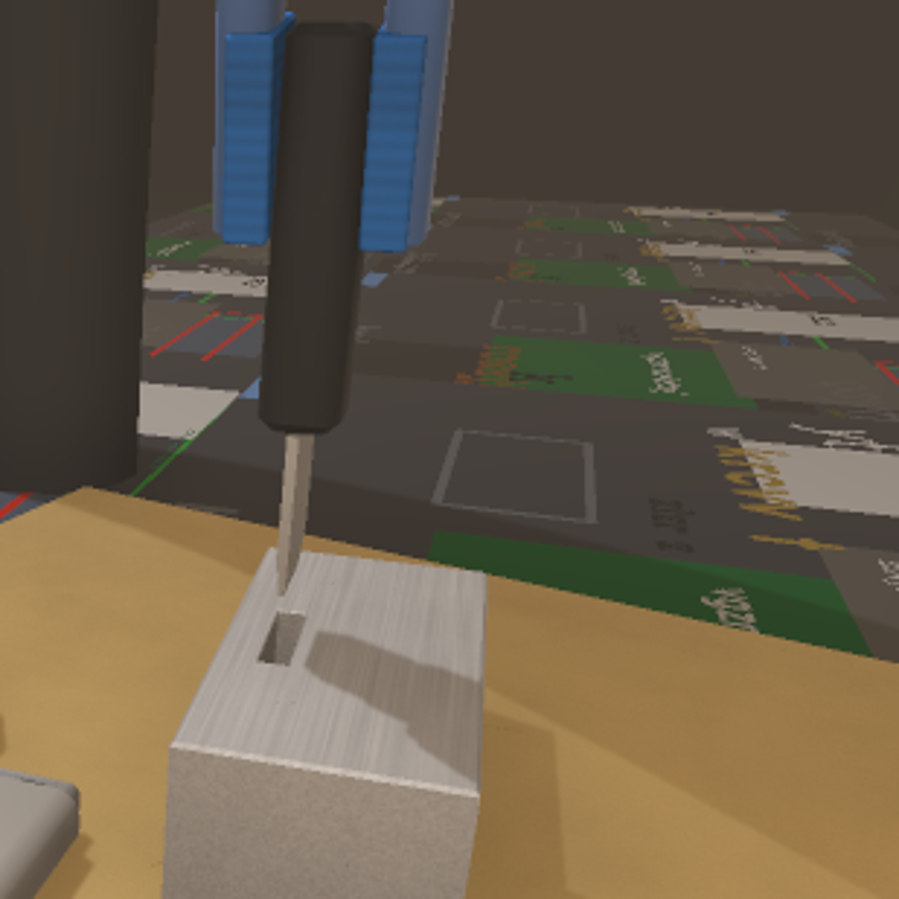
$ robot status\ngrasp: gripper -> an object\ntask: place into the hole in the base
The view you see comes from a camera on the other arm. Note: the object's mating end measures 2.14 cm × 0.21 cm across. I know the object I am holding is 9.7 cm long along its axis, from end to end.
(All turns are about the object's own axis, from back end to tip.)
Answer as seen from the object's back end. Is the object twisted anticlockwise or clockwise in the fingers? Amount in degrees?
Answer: 0°
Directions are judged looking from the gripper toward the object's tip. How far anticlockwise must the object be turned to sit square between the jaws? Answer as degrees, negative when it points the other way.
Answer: 0
